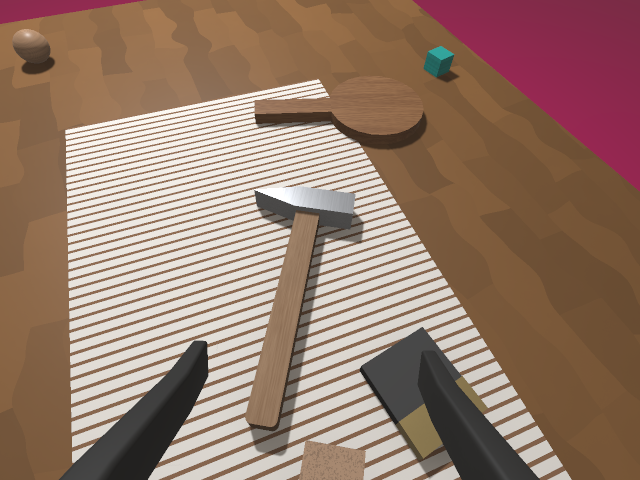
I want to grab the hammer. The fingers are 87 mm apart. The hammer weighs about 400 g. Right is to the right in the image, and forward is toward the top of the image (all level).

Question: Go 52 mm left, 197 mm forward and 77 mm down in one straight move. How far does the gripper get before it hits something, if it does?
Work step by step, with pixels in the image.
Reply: Path of the gripper's tip: (313, 364) to (253, 159)
Height above the table: 142 mm to 65 mm
Nothing is in the way.
Answer: All the way
